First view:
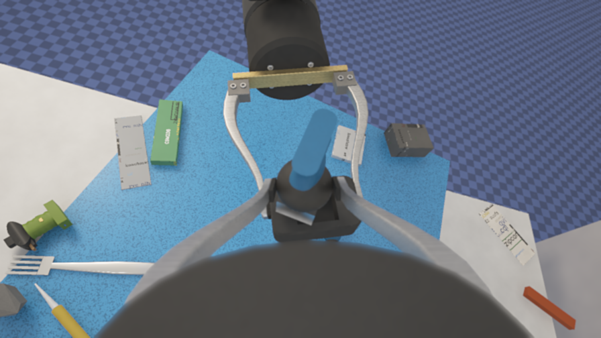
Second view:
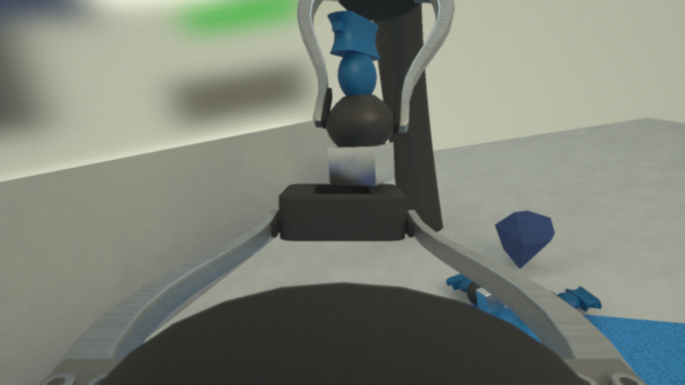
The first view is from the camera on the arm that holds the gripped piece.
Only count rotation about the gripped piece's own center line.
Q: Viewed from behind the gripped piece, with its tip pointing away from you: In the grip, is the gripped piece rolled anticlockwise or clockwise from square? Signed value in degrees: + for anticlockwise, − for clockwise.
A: -21
